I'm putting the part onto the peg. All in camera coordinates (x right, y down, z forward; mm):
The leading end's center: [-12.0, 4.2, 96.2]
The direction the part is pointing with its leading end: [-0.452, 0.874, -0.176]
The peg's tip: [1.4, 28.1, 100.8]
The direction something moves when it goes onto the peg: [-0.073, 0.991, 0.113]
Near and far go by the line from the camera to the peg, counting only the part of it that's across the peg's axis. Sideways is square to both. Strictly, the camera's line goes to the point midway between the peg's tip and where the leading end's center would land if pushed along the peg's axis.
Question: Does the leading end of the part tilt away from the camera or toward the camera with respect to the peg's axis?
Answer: Toward
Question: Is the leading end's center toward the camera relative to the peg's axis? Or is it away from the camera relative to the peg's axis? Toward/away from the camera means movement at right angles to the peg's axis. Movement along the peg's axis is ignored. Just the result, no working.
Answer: Toward
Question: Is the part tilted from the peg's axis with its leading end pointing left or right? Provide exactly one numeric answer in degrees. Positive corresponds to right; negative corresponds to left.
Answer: -23
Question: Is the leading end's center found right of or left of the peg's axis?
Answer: Left
